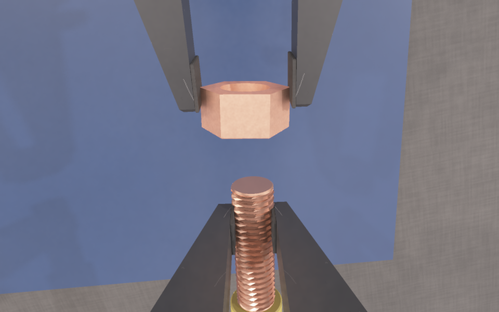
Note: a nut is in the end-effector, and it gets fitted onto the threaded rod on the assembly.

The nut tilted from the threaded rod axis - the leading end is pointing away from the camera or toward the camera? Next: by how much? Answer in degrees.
1° toward
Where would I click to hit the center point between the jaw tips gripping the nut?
x=245, y=103
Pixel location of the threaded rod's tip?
x=252, y=184
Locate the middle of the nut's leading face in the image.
x=245, y=127
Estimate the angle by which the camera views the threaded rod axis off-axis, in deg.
64
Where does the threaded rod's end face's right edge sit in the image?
x=272, y=183
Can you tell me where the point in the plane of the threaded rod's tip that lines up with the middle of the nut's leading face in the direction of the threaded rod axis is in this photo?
x=247, y=184
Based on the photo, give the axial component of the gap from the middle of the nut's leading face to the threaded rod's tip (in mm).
21.3
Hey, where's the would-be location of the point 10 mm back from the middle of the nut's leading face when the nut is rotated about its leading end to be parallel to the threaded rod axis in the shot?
x=244, y=98
